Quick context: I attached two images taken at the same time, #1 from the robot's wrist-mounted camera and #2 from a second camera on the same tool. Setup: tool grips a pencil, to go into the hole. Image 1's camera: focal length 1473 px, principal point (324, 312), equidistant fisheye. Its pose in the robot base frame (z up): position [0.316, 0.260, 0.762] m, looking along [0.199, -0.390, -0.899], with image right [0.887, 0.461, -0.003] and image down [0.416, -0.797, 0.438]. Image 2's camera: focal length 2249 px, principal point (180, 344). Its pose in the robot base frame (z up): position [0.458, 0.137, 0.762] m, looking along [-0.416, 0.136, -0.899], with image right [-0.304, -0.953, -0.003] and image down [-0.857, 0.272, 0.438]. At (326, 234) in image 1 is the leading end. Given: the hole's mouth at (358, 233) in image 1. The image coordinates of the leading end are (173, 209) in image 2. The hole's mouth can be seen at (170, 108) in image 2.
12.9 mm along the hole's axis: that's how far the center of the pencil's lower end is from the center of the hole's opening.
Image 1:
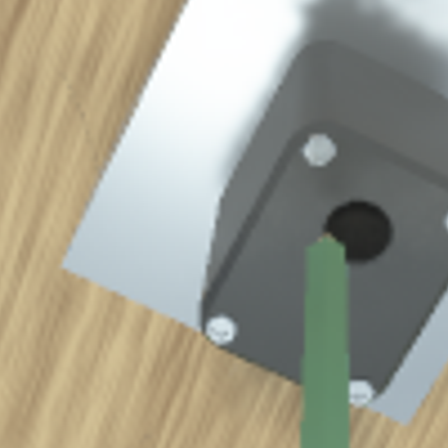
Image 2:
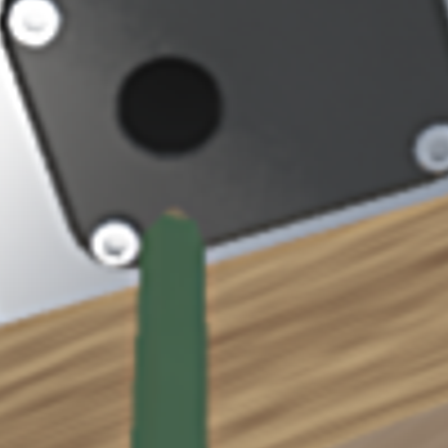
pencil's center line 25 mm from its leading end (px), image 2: (172, 300)
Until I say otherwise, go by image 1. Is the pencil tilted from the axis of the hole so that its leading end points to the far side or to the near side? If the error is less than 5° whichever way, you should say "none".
none
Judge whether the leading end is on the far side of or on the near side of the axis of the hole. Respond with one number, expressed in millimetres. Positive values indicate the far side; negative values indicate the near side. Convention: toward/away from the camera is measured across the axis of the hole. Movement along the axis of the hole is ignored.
-5.3
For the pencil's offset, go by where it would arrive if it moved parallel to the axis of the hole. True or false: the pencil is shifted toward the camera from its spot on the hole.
True
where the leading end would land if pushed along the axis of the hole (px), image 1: (327, 207)
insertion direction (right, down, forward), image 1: [0.00, -0.44, 0.90]
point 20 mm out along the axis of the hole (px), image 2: (168, 170)
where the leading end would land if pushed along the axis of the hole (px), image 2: (174, 168)
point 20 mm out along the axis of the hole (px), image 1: (360, 277)
